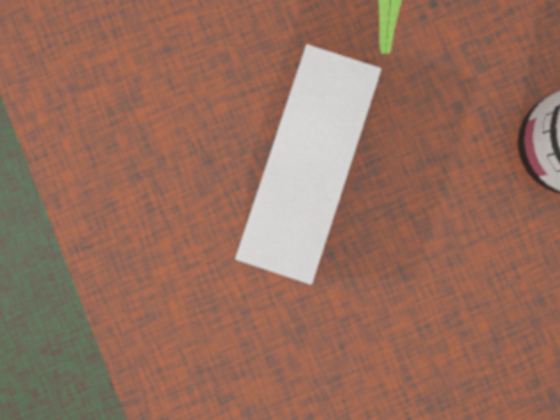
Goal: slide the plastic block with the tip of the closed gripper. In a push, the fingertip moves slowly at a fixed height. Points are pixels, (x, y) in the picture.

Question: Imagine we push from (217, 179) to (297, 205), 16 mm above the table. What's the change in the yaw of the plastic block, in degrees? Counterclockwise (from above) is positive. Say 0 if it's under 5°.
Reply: 13
